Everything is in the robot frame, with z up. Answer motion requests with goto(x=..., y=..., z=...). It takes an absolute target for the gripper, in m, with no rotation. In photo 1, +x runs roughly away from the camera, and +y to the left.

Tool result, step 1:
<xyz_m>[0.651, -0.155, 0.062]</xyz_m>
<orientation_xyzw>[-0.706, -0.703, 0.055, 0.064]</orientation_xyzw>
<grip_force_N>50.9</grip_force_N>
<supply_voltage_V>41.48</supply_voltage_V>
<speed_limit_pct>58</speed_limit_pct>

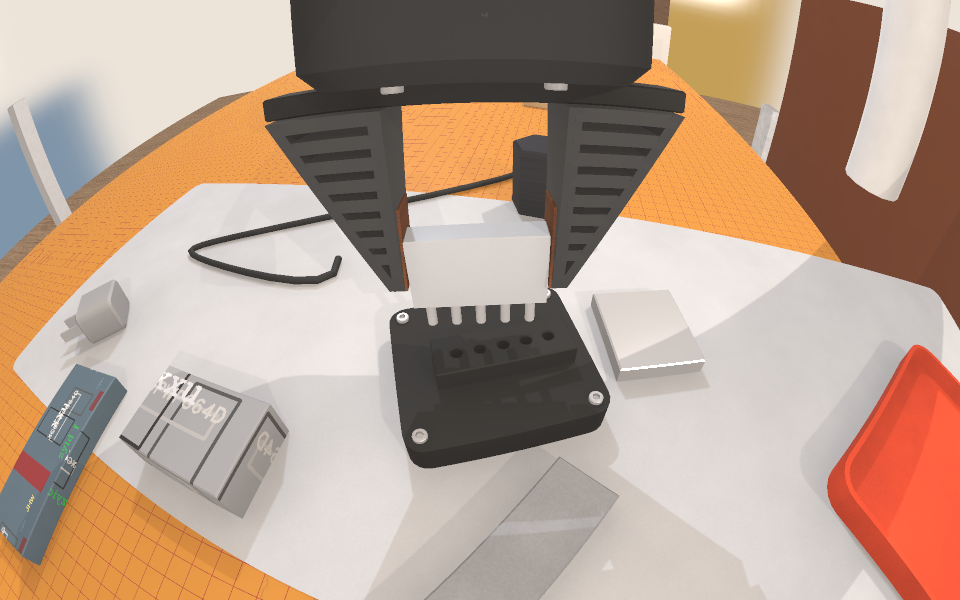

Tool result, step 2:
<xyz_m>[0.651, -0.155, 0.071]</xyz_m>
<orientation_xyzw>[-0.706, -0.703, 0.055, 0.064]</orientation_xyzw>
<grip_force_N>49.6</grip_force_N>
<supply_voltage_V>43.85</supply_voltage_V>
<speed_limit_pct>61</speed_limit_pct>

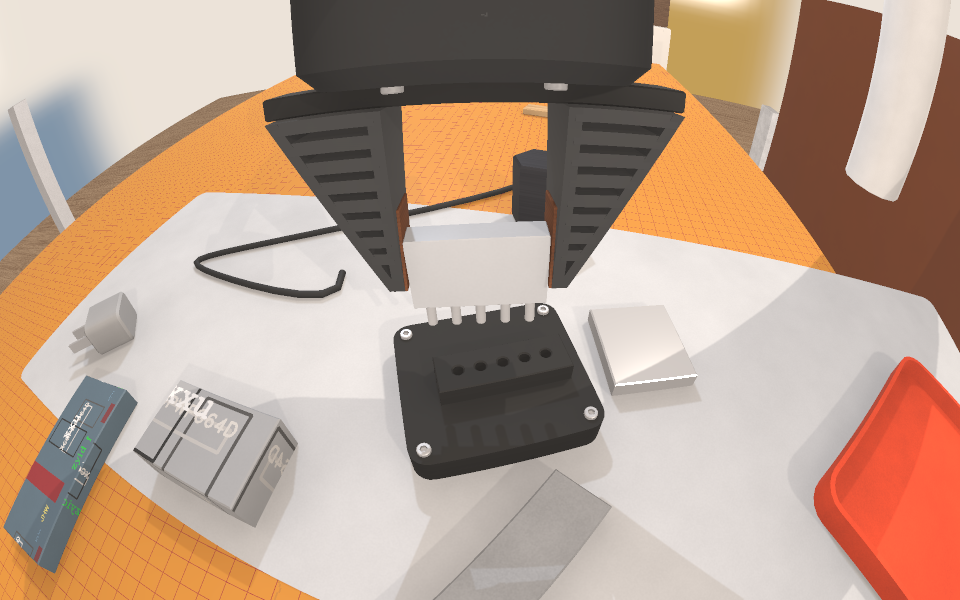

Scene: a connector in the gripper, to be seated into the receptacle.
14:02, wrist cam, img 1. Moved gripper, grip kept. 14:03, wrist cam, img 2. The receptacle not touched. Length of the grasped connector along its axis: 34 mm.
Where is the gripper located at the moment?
[0.651, -0.155, 0.071]
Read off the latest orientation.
[-0.706, -0.703, 0.055, 0.064]
